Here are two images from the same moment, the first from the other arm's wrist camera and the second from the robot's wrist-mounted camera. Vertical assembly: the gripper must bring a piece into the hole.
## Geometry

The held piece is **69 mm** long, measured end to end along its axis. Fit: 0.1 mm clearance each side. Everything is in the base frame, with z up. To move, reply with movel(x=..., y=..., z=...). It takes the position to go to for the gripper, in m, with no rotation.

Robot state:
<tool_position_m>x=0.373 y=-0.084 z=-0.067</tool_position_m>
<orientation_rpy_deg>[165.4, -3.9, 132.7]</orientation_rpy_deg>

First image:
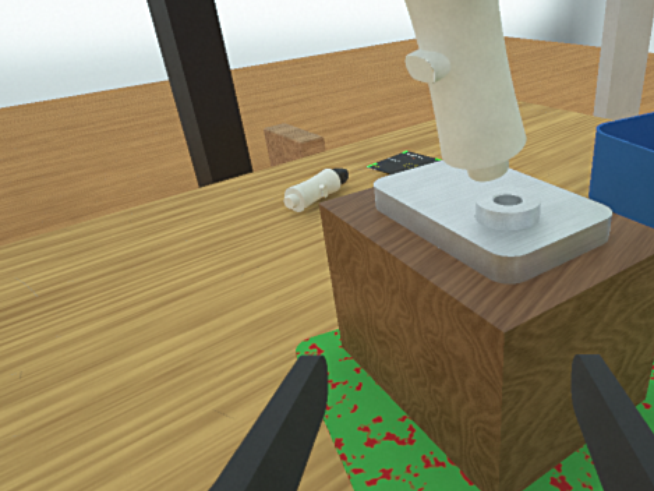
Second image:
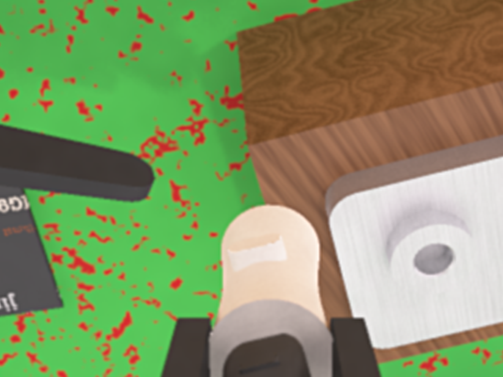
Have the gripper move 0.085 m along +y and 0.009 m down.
movel(x=0.373, y=0.001, z=-0.076)
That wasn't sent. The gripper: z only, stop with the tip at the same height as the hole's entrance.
movel(x=0.373, y=-0.084, z=-0.098)
